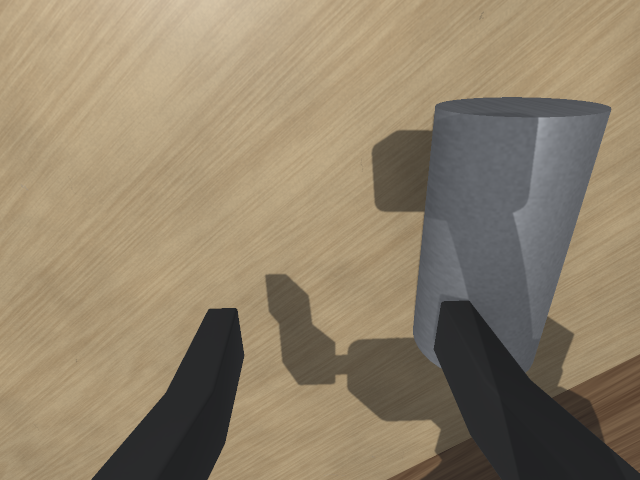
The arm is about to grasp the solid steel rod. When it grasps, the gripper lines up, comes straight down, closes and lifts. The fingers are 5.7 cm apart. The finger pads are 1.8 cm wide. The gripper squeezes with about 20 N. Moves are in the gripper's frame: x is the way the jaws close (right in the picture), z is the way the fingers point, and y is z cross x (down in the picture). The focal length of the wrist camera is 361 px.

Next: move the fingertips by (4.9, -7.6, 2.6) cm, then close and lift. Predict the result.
The fingers miss it, and close on air.

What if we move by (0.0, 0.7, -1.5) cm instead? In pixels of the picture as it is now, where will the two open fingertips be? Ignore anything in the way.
(234, 393) and (451, 385)
